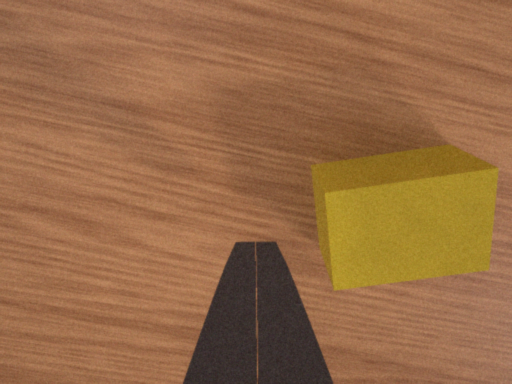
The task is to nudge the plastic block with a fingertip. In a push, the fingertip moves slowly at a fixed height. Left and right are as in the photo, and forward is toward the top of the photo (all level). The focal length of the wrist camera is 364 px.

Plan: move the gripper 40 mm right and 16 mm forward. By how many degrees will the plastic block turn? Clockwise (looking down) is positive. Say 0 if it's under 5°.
18
